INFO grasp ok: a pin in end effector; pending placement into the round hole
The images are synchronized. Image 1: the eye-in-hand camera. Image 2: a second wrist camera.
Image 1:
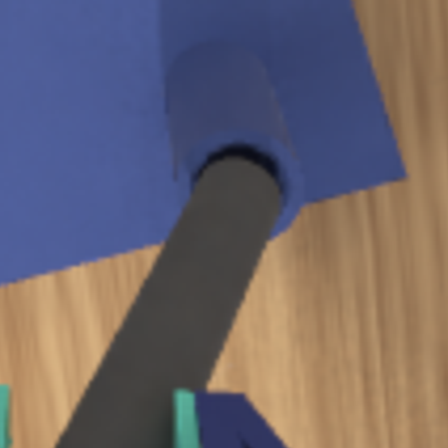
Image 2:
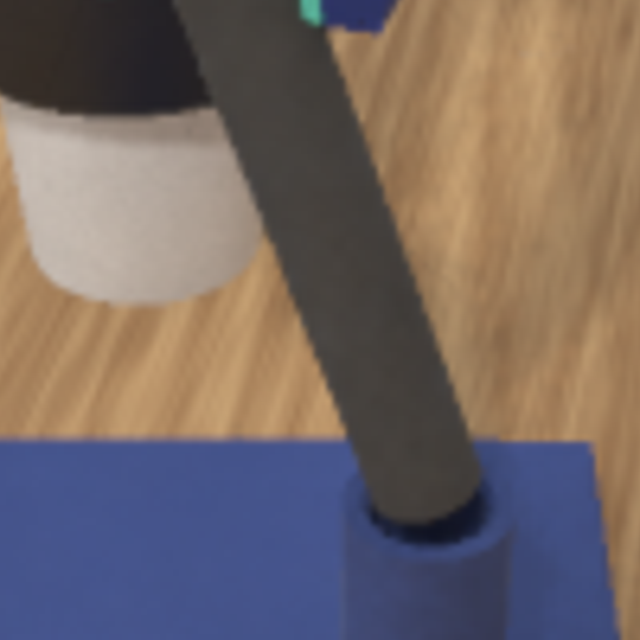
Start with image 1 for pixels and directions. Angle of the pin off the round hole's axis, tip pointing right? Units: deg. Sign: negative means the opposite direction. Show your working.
Tip at (240, 193)
30 mm back along its center line: (151, 379)
If it were straight, that would be at (280, 365)
The difference has a component of 129.9 px left
At about 14.18 px/mm, that's 129.9 / 14.18 = 9.2 mm
Its back end leans asin(9.2 / 30) = 18° that way, so its tip points right
=> +18
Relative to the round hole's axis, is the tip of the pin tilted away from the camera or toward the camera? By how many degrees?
toward, 1°
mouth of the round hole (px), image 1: (239, 188)
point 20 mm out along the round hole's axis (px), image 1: (263, 291)
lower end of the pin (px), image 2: (429, 489)
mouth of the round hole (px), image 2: (428, 501)
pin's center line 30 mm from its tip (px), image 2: (286, 110)
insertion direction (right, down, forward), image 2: [0.03, 0.78, 0.62]
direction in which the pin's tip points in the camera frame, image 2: [0.33, 0.76, 0.56]
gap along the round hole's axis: 1.1 mm
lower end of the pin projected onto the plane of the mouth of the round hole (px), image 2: (428, 502)
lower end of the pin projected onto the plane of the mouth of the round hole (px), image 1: (239, 188)
